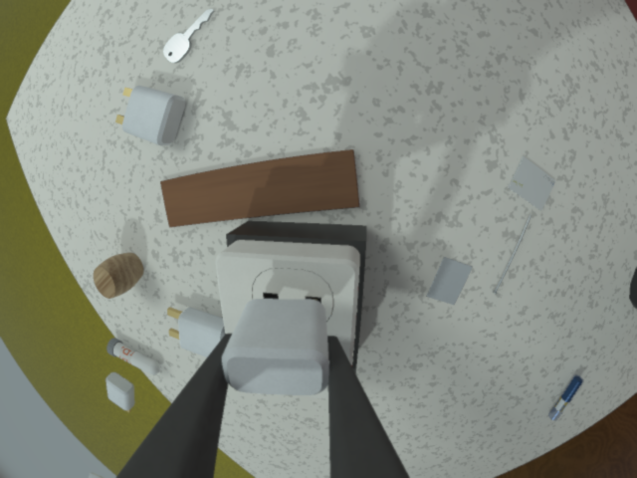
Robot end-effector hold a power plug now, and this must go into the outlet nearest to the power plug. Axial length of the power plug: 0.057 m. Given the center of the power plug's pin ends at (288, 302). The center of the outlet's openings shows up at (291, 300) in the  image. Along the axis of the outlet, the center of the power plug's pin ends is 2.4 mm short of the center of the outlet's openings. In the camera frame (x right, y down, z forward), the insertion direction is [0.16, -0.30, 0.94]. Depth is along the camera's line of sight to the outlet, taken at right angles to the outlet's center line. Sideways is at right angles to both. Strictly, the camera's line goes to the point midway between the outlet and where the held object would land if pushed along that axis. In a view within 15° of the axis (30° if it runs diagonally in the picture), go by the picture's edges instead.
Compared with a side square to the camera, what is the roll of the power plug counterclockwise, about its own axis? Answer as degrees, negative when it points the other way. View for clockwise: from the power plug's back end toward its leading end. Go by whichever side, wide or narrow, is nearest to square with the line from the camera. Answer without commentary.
12
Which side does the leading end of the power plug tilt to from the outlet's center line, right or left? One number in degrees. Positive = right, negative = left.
-7
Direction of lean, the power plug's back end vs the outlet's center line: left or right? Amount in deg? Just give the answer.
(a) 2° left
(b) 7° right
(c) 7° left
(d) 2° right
b
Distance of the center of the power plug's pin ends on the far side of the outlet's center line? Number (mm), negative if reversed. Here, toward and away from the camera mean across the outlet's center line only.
0.6
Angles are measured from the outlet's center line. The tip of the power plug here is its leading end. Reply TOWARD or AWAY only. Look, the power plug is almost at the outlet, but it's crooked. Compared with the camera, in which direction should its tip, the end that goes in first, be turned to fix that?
TOWARD
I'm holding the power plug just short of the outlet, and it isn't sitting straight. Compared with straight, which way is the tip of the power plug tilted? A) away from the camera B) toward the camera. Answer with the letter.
A
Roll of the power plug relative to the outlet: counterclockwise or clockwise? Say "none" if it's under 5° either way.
none
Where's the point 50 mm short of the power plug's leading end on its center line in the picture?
(276, 364)
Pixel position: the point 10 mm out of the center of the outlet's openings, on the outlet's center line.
(286, 309)
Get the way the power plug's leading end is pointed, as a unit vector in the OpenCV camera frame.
[0.00, -0.27, 0.96]
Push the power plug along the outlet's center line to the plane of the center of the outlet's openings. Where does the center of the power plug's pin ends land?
(289, 300)
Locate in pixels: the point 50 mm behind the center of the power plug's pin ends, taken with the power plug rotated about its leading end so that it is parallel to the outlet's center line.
(255, 366)
